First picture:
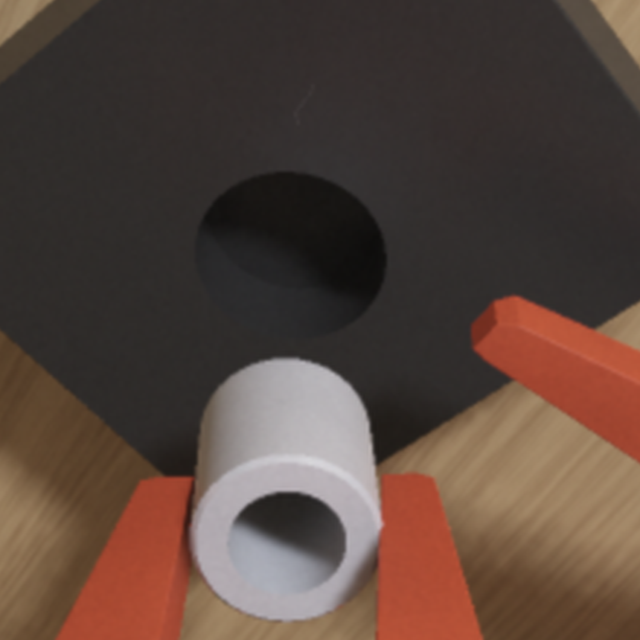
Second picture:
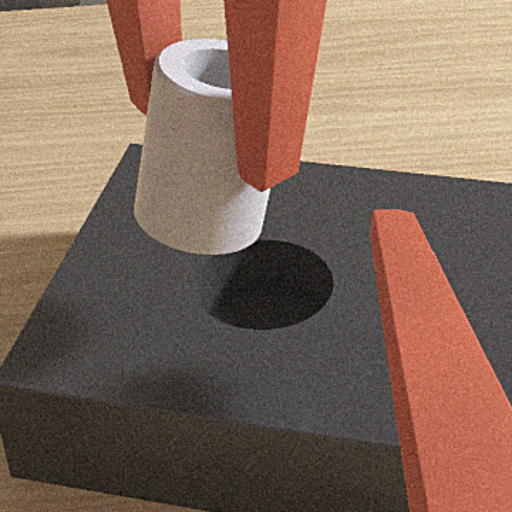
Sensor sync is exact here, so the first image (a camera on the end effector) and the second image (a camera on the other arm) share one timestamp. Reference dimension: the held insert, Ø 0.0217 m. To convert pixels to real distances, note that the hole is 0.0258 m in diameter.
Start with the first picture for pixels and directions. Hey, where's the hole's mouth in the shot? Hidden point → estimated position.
(290, 258)
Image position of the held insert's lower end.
(285, 436)
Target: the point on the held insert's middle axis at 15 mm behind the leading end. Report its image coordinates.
(286, 491)
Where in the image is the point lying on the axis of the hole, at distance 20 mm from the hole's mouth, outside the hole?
(280, 340)
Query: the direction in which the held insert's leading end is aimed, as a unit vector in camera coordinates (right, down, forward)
[-0.10, -0.45, 0.89]
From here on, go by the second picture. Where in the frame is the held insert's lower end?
(198, 215)
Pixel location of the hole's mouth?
(263, 282)
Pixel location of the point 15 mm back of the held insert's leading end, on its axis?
(212, 139)
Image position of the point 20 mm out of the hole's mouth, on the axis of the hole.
(260, 194)
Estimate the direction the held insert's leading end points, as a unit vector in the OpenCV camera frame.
[-0.17, 0.82, 0.54]
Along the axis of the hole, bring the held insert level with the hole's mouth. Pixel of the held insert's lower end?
(205, 314)
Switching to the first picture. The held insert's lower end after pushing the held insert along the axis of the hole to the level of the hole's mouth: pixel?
(296, 342)
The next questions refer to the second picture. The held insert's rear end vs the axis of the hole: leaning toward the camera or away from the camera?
away
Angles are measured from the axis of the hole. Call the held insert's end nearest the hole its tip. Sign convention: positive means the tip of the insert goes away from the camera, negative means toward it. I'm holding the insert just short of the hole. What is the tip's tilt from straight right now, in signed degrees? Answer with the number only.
-3
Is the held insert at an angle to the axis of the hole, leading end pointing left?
yes
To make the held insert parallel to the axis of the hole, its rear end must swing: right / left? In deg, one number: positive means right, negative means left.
-12
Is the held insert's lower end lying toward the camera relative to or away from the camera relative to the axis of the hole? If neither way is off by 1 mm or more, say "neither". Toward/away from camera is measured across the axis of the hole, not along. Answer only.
toward
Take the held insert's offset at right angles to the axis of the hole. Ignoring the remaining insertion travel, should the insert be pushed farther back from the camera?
Yes.
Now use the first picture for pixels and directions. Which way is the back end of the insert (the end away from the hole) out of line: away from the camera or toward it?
Toward it
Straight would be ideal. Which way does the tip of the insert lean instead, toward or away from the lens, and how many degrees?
Away from the lens, 12°
